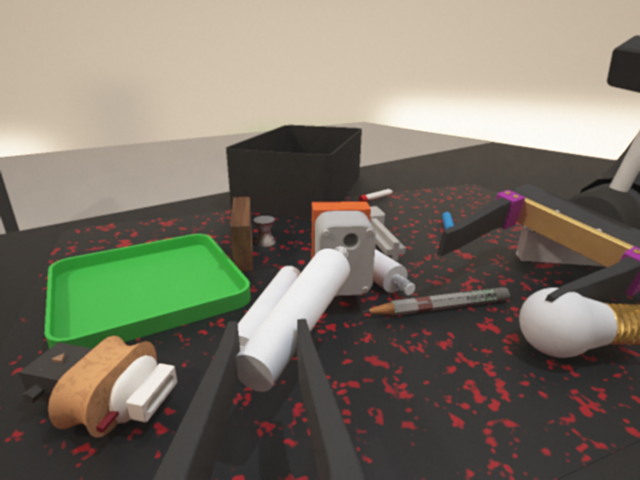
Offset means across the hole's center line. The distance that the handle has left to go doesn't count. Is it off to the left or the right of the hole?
left
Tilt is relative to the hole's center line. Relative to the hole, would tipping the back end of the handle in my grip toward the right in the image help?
Yes
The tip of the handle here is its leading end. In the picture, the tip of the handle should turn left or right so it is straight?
left
